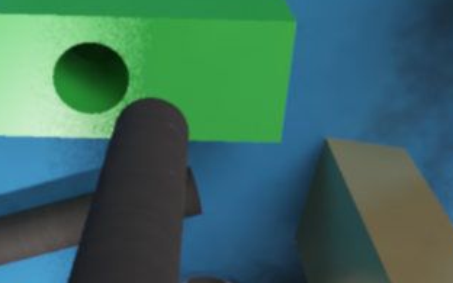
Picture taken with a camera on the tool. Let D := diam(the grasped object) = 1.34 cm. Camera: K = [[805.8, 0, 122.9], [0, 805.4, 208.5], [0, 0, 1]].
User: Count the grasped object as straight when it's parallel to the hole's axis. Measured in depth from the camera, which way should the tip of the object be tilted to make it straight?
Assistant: Toward the camera
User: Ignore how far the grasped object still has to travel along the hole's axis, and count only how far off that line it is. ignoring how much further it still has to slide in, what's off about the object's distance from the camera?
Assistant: it's too close
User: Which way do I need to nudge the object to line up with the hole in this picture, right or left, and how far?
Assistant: Left, 12.2 mm
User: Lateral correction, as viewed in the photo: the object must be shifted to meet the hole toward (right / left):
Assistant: Left
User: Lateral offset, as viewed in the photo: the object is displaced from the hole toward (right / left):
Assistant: Right
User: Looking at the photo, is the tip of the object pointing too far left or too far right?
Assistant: It's pointing too far right.
